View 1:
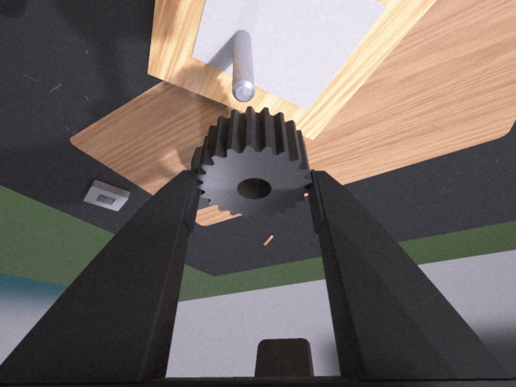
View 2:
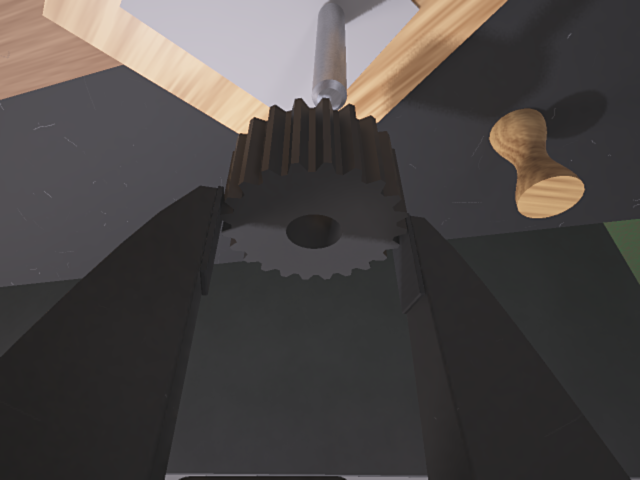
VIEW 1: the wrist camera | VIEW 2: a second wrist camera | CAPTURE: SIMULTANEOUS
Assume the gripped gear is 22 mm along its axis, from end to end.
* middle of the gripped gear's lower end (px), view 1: x=254, y=150
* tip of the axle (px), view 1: x=243, y=93
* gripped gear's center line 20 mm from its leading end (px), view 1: x=254, y=186
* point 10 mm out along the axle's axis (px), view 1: x=243, y=104
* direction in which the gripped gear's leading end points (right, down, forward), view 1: [-0.01, -0.80, 0.60]
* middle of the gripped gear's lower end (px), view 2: x=314, y=170
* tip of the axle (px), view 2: x=329, y=99
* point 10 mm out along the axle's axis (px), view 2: x=328, y=116
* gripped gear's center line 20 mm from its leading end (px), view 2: x=314, y=227
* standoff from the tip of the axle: 40.8 mm
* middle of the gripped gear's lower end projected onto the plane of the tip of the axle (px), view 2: x=319, y=90
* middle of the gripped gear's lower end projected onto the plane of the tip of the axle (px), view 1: x=251, y=98
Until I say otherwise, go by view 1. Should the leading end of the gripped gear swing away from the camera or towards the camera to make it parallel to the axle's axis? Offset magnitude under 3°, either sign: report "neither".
neither
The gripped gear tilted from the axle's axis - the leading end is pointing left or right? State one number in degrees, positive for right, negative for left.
2
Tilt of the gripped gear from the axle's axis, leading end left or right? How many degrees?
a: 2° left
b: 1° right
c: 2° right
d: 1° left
c
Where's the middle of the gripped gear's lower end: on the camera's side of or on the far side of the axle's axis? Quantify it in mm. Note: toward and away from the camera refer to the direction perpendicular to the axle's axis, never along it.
far side, 2.7 mm
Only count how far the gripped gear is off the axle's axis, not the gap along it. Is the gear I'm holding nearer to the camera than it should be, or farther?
It's farther than it should be.
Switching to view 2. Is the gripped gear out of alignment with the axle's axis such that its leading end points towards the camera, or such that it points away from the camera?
towards
